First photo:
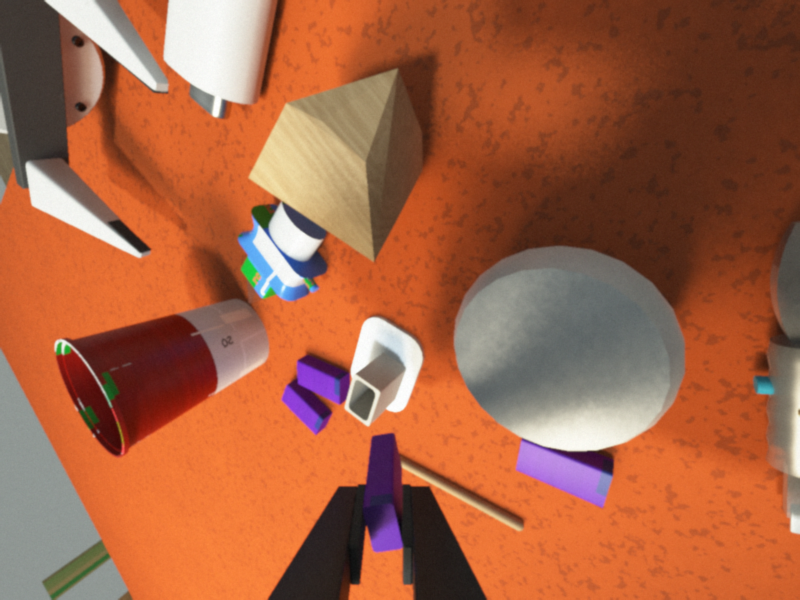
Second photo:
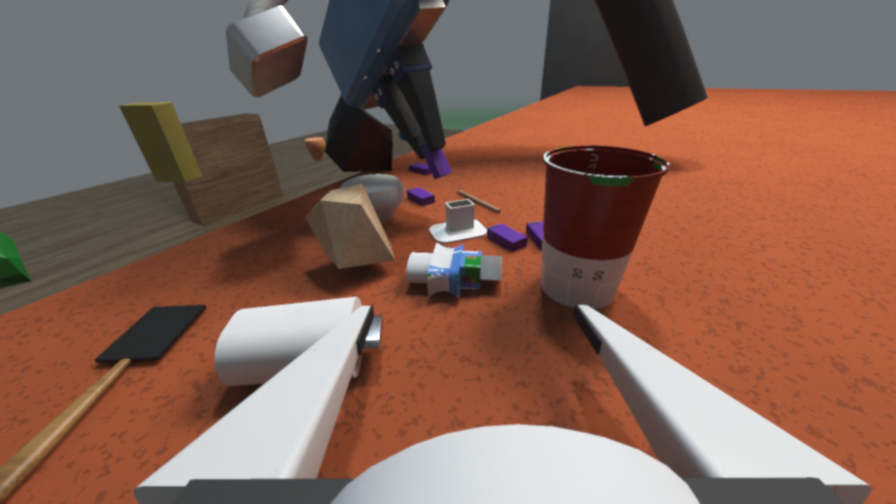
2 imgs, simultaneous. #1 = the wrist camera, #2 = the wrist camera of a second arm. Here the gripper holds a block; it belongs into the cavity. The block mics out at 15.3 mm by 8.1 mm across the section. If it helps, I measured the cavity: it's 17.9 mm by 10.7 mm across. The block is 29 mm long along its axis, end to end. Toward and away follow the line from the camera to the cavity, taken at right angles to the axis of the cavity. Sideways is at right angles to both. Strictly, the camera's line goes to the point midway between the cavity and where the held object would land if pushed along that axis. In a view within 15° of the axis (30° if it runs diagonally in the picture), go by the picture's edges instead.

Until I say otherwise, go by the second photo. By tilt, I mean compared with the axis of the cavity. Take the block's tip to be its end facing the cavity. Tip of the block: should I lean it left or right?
Left.
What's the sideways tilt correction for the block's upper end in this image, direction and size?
Right, 23°
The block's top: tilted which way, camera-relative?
Away from the camera.
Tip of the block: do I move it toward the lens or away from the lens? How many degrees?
Away from the lens, 23°
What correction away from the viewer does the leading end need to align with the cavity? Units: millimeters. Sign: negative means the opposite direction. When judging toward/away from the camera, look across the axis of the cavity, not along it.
-19.7
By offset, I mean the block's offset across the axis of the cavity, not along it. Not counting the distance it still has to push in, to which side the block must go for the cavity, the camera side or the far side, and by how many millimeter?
To the camera side, 19.7 mm.
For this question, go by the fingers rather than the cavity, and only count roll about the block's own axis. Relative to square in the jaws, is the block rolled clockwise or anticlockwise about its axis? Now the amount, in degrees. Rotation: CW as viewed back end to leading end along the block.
anticlockwise, 10°
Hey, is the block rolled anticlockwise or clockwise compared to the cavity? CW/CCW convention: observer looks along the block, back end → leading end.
anticlockwise
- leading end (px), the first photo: [386, 453]
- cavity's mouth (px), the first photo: [361, 400]
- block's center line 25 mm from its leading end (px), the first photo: [383, 516]
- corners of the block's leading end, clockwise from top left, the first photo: [370, 435], [394, 432], [402, 469], [379, 473]
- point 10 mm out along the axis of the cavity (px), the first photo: [345, 414]
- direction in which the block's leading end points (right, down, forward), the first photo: [0.00, -0.27, 0.96]
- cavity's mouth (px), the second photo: [459, 203]
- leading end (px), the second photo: [443, 175]
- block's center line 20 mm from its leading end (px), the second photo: [433, 153]
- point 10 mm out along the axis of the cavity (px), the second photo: [459, 191]
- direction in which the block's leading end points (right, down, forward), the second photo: [0.41, 0.90, 0.12]
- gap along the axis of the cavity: 16.5 mm
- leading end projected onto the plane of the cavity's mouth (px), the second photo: [444, 195]
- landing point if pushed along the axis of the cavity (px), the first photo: [411, 424]
